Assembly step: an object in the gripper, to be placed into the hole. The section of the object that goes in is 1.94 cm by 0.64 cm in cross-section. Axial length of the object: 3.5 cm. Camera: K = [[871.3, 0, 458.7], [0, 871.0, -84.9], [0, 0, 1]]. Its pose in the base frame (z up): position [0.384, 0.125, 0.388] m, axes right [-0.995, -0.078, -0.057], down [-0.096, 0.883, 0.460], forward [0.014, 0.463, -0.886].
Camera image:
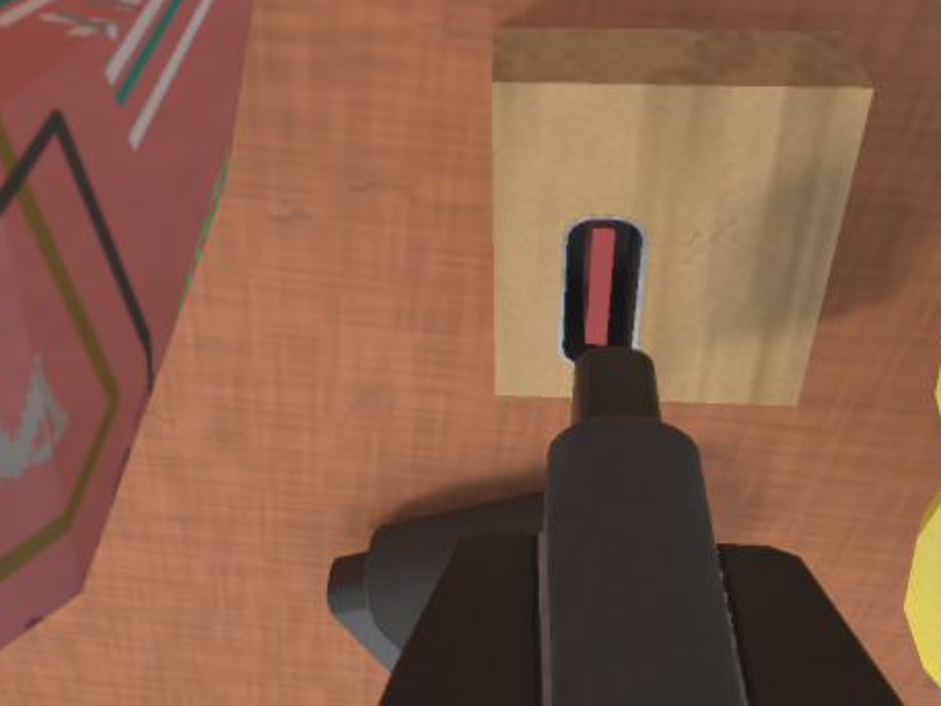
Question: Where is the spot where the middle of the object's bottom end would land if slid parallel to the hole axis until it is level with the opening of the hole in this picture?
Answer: (599, 324)
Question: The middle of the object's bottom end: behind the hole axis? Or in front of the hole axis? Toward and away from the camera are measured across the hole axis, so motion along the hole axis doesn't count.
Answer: behind
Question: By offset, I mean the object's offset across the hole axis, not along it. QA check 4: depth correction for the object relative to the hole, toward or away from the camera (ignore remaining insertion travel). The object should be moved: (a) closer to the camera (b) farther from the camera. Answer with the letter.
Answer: a
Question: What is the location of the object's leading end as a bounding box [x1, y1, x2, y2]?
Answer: [568, 345, 653, 473]
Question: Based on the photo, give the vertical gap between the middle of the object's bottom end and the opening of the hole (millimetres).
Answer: 8.7 mm
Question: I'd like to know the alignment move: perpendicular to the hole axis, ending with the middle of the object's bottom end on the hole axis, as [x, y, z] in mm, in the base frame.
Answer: [0.5, -3.8, 0.0]
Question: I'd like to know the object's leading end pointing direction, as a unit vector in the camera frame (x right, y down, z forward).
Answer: [0.06, -0.51, 0.86]
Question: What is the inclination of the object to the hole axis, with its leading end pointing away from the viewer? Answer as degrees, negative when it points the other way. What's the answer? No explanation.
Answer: -4
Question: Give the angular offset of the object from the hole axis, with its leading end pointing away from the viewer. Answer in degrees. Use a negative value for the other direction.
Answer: -4
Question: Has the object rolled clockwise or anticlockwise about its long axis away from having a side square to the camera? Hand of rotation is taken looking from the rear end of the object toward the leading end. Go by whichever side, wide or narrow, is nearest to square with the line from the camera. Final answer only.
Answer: clockwise
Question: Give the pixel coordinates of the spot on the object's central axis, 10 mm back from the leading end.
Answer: (620, 546)
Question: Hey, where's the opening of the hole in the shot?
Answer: (600, 296)
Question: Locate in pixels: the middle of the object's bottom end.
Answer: (608, 413)
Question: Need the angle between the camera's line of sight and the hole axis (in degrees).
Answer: 51°
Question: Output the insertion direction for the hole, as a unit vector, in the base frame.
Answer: [0.00, 0.00, -1.00]
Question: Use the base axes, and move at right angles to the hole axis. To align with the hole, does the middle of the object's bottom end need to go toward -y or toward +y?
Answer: -y
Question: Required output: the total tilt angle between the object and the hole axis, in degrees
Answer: 4°
